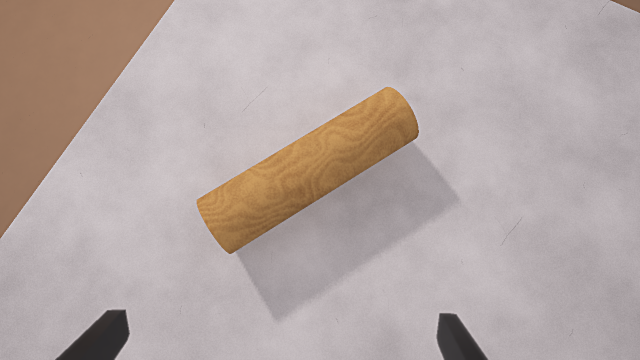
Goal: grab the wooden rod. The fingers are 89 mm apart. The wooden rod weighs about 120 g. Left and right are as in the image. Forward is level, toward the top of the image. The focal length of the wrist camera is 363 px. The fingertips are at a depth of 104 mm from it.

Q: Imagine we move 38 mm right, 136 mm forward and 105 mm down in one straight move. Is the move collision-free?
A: Yes.

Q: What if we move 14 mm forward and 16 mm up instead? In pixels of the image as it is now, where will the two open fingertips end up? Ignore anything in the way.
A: (102, 273) and (453, 277)

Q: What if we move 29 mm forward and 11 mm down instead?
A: (154, 225) and (421, 228)
